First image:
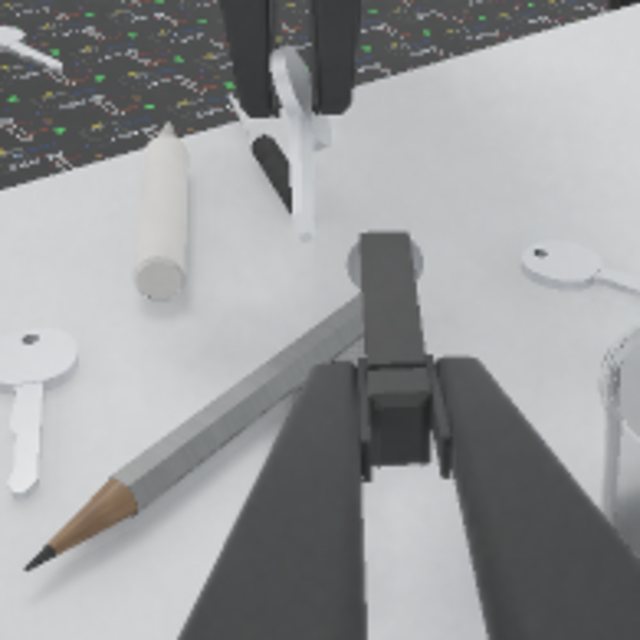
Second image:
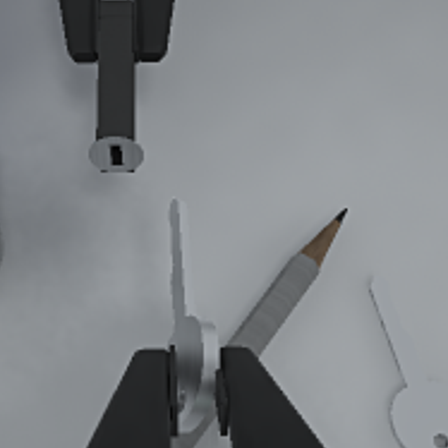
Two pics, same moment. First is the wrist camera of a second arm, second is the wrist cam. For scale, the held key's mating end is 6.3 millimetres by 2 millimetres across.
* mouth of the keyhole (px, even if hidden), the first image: (385, 264)
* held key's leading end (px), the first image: (305, 237)
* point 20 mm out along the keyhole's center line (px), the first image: (379, 206)
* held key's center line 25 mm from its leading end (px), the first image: (303, 153)
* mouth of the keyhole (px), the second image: (116, 155)
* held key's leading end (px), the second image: (176, 202)
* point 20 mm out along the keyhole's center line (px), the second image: (115, 231)
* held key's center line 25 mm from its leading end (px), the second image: (181, 292)
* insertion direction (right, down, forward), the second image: [-0.03, -0.91, 0.41]
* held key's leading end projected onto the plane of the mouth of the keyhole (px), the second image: (174, 157)
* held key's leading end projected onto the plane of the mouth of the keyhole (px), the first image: (304, 274)

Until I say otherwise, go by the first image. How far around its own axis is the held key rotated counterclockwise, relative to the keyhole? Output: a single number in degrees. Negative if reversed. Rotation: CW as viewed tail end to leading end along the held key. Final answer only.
-23

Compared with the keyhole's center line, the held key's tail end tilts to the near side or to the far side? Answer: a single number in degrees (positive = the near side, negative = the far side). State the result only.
10

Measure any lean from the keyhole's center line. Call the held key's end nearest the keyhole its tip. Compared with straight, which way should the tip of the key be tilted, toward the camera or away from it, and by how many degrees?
Toward the camera, 10°

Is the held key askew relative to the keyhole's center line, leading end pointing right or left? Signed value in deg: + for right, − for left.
1

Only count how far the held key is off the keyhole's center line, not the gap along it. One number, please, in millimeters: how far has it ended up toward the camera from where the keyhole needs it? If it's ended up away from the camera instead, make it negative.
-1 mm

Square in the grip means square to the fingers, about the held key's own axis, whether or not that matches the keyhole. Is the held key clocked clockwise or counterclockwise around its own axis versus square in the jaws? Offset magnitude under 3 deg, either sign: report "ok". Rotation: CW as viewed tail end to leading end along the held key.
clockwise

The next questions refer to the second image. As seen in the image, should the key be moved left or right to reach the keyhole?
Left

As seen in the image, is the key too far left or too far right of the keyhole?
Too far right
